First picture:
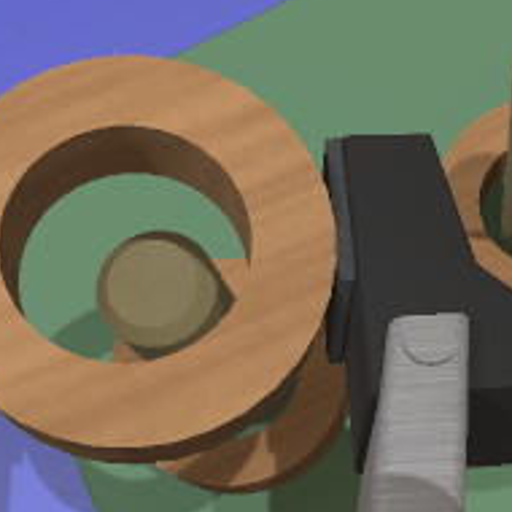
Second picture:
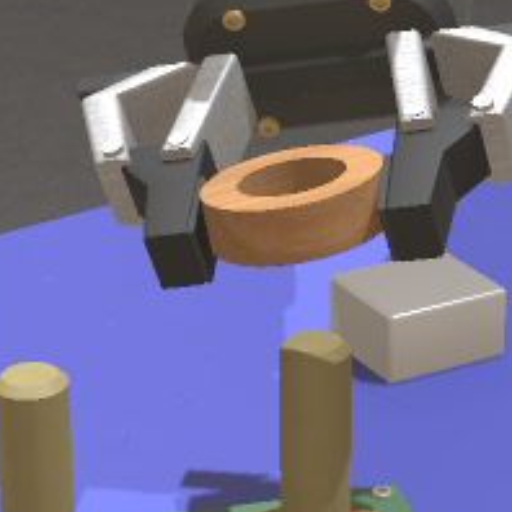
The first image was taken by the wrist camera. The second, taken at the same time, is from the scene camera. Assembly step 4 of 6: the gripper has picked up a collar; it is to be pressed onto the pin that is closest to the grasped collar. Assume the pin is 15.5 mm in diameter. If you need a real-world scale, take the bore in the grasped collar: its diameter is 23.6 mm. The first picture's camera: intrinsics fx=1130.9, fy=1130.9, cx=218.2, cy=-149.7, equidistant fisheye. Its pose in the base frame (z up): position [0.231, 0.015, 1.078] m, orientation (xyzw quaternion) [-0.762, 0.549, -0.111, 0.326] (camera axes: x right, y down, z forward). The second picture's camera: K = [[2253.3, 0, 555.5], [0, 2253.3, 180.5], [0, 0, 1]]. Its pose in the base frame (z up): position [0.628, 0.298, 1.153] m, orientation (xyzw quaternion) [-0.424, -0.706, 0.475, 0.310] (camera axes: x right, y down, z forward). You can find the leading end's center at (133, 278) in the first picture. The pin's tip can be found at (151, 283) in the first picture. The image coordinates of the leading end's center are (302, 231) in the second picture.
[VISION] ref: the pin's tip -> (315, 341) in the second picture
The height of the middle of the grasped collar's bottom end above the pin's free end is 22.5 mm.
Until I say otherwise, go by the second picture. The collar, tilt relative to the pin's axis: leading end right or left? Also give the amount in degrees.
right, 11°
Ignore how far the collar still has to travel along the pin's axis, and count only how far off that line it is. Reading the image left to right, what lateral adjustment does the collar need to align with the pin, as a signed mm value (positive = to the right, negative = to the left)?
+3 mm
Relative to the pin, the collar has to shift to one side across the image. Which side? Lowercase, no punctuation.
right
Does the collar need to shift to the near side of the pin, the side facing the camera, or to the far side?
near
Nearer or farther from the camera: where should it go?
nearer
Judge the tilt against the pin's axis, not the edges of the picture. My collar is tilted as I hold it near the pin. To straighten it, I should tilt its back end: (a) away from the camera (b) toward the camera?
b
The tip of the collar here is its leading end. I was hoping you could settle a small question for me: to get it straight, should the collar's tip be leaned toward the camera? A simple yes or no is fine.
No
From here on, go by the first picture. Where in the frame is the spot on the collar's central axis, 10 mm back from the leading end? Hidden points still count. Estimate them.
(125, 248)
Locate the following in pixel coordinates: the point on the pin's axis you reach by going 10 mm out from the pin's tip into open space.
(130, 258)
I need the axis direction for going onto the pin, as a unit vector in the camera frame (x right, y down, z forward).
[0.19, 0.62, 0.76]
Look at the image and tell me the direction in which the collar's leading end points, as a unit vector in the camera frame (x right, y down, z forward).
[0.00, 0.62, 0.79]
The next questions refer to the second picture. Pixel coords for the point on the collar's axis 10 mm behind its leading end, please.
(293, 187)
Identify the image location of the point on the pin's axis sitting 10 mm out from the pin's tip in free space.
(315, 298)
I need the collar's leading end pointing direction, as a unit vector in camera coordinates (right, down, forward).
[0.15, 0.93, 0.33]
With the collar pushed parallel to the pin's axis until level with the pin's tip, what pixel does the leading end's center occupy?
(303, 327)
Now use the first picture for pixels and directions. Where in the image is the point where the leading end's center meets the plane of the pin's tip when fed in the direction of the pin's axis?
(181, 332)
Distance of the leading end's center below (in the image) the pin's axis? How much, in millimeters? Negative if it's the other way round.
6
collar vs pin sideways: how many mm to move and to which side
4 mm, left
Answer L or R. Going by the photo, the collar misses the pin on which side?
R
